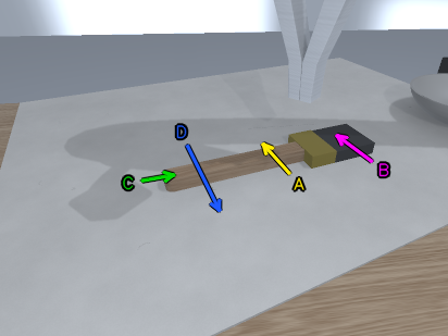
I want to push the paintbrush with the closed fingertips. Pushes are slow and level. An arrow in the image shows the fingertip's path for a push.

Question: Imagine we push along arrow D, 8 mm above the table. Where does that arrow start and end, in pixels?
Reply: From [187, 145] to [219, 210]

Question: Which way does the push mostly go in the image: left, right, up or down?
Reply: down

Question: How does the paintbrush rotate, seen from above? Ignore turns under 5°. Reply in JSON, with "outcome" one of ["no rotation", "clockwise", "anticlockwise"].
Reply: {"outcome": "anticlockwise"}
